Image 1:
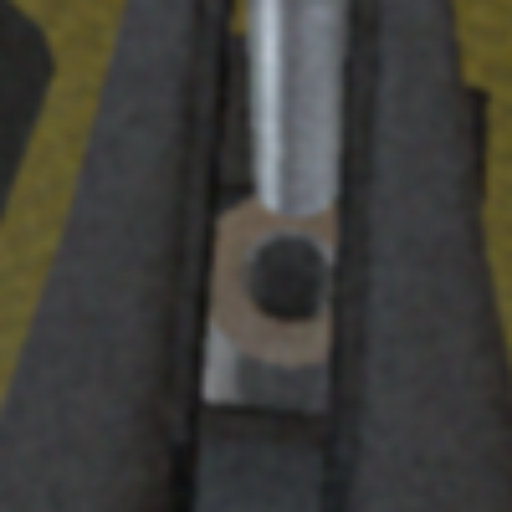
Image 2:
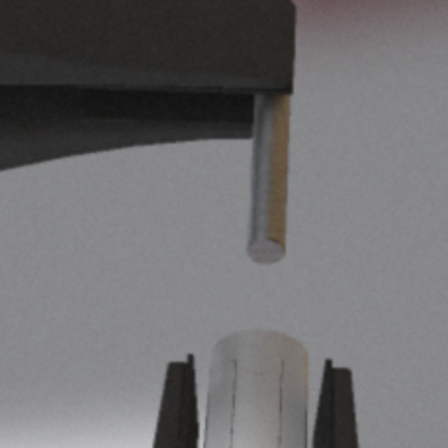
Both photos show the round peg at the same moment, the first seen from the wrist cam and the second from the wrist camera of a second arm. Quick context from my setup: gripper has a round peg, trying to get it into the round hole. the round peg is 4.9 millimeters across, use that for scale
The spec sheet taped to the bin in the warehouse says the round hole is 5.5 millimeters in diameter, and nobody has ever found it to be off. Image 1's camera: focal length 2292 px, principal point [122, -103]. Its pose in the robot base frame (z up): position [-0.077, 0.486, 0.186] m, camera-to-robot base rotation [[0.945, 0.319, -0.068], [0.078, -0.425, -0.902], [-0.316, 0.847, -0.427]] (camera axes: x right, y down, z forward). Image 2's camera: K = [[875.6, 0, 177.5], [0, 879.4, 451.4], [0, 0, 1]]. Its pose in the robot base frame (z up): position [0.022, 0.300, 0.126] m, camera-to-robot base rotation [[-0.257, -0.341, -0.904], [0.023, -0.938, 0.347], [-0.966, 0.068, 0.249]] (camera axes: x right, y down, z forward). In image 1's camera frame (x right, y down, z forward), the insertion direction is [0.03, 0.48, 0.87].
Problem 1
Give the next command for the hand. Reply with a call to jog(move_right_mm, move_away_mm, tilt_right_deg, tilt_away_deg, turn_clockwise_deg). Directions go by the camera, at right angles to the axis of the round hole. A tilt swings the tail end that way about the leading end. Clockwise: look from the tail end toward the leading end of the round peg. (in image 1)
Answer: jog(0.1, -0.2, 2, 0, 0)
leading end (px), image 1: [297, 178]
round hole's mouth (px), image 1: [290, 276]
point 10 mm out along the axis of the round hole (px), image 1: [295, 219]
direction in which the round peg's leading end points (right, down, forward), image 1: [0.06, 0.49, 0.87]
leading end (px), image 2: [265, 252]
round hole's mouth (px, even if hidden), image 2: [259, 357]
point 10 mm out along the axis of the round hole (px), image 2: [262, 289]
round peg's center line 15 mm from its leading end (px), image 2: [269, 166]
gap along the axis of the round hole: 1.6 cm
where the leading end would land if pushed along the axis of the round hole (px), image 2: [261, 358]
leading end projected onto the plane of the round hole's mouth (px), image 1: [289, 272]
